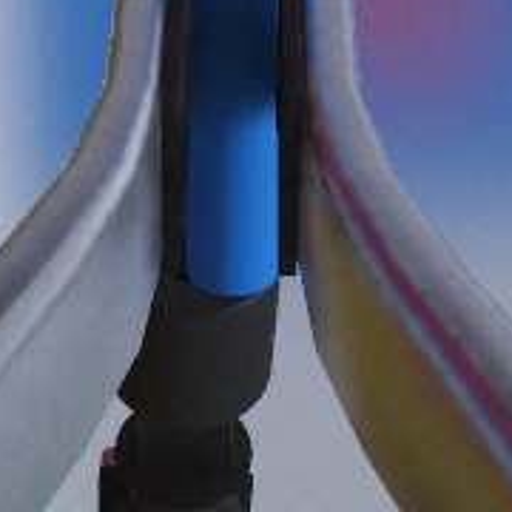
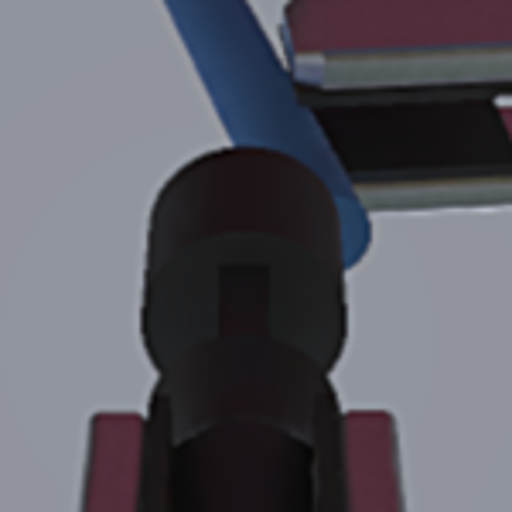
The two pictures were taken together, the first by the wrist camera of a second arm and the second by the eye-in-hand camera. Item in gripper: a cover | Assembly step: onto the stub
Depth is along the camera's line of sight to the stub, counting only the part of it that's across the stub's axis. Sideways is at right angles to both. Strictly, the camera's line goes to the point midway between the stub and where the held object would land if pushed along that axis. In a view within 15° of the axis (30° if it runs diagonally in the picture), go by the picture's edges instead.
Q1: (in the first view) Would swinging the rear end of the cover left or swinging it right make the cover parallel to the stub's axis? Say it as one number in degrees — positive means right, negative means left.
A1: 2
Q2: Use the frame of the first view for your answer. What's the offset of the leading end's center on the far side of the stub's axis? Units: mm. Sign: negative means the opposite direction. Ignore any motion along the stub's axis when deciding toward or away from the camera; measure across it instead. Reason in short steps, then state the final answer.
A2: The first view: leading end at [195, 246], stub at [232, 268]
The second view: leading end at [244, 231], stub at [327, 237]
Let g be the gap along the axis, d the offset away from the first view's camera, and s the offset to the right in the first view
s ≈ -2.9 mm
In the first view it looks -1.7 mm out along the axis: 0.82 g - 0.57 d - 0.01 s = -1.7
In the second view it looks -5.2 mm across the axis (right is positive): -0.9 d - 0.43 s = -5.2
Solving: g = 2.9 mm, d = 7.2 mm
So: 7.2
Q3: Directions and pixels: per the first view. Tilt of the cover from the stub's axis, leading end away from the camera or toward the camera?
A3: Toward
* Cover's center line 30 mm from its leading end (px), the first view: [181, 479]
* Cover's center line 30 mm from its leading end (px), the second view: [243, 454]
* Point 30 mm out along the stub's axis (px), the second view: [445, 464]
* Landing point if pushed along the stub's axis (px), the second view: [236, 213]
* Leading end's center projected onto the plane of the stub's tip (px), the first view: [195, 215]
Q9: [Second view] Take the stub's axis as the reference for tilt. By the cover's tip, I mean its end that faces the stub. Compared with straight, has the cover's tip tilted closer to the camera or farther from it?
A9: Farther from the camera.
